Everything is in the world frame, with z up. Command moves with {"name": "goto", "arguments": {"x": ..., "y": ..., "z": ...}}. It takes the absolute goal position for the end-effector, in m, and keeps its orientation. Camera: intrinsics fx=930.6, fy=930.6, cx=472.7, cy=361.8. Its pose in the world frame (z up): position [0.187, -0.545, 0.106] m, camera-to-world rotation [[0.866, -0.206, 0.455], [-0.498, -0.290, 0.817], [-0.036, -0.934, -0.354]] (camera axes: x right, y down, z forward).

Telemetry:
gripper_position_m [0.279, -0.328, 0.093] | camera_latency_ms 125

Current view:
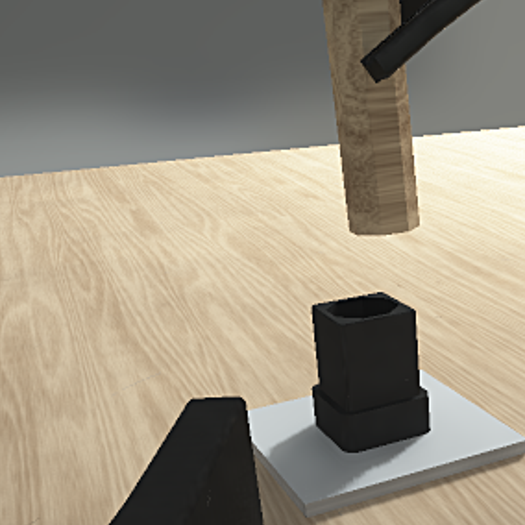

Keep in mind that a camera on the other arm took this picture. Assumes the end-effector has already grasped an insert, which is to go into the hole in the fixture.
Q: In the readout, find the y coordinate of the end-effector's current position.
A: -0.328 m
